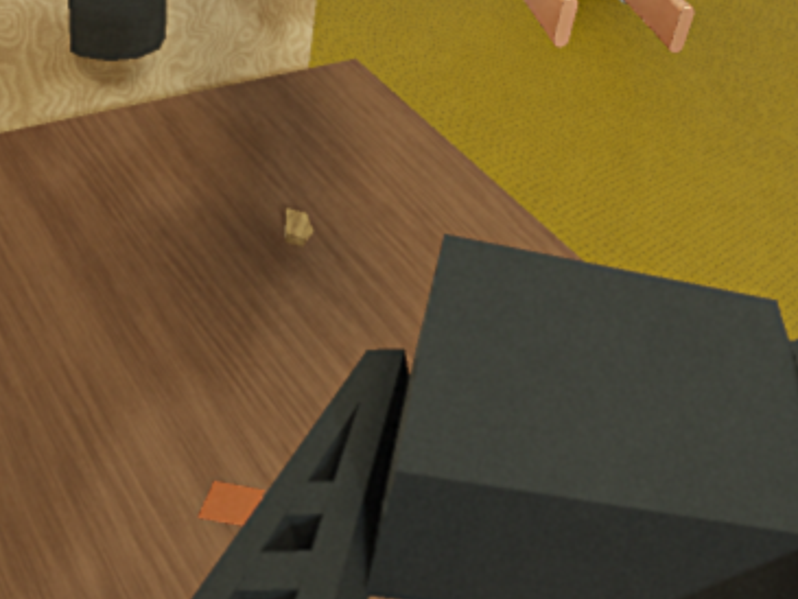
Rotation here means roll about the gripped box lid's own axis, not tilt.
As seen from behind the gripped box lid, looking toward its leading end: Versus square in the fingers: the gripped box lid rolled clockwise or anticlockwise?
clockwise
